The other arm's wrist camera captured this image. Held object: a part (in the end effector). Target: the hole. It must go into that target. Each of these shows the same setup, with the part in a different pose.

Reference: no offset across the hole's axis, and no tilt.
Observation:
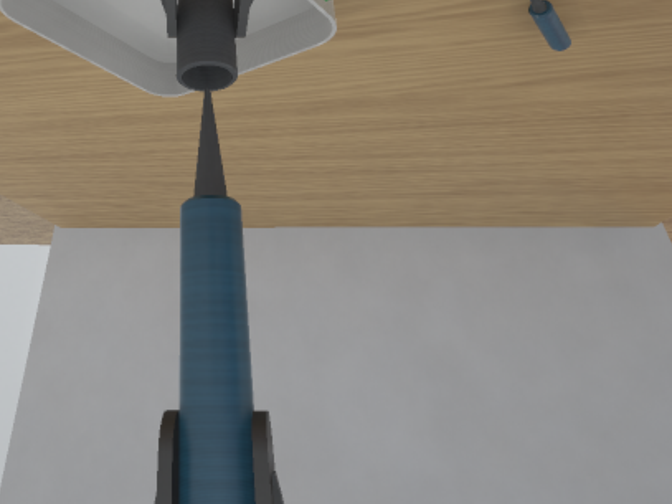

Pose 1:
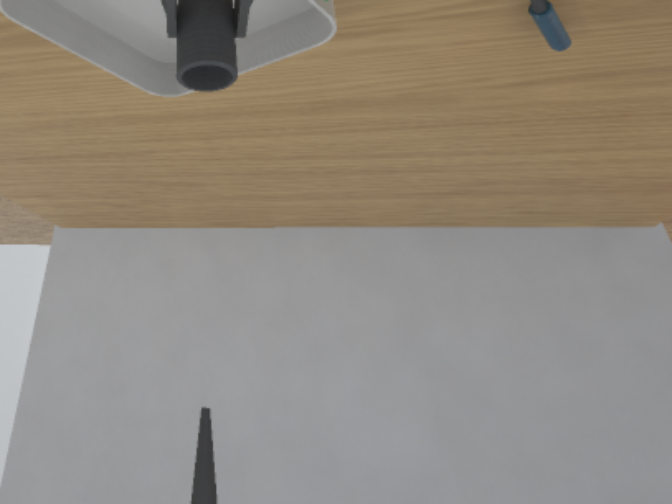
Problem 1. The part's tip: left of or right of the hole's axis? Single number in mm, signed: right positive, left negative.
-2.0

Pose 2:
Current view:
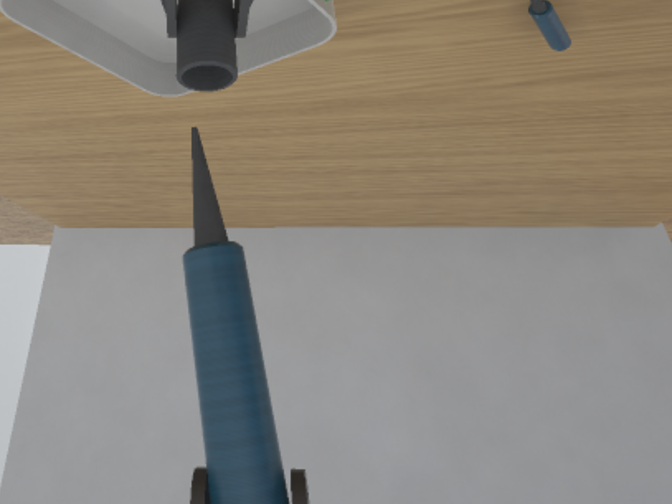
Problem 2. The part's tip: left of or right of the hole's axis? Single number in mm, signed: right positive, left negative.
-3.5
